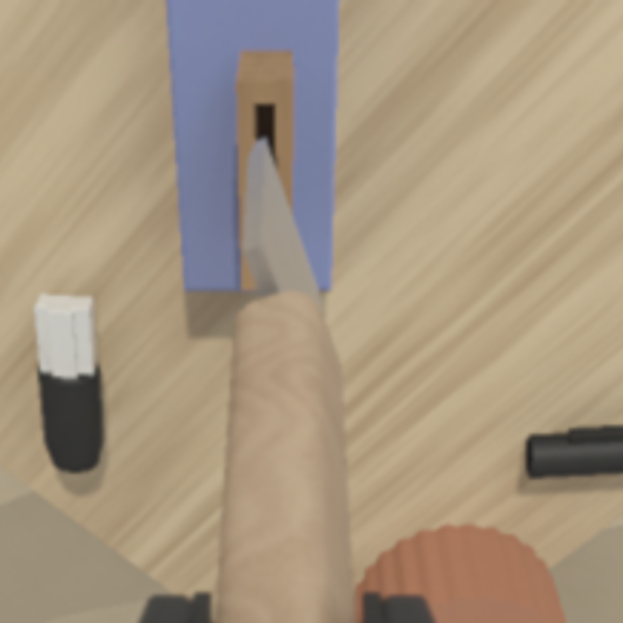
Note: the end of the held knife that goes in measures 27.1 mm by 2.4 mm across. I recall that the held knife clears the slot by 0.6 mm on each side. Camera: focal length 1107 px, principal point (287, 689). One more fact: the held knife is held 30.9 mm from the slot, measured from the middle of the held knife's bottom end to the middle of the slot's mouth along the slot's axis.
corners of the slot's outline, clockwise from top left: (254, 103), (276, 103), (277, 274), (257, 274)
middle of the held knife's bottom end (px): (289, 219)
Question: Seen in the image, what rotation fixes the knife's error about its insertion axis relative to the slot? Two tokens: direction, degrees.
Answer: clockwise 19
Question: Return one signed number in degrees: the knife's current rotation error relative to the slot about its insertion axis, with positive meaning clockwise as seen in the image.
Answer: -19
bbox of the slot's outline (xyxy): [254, 103, 277, 274]
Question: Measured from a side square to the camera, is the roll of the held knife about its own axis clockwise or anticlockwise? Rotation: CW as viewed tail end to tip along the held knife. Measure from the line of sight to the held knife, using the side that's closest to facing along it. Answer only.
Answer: anticlockwise
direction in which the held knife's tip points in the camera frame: [0.00, -0.75, 0.66]
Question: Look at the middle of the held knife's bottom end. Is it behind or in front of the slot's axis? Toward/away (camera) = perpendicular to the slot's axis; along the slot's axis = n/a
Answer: in front
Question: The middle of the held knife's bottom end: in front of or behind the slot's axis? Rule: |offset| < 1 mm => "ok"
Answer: in front
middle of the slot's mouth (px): (266, 193)
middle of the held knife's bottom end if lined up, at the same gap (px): (263, 259)
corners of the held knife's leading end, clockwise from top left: (256, 141), (264, 138), (318, 290), (311, 292)
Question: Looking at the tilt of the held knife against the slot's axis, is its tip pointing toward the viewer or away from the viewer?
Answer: toward
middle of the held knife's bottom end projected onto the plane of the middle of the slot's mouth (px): (289, 156)
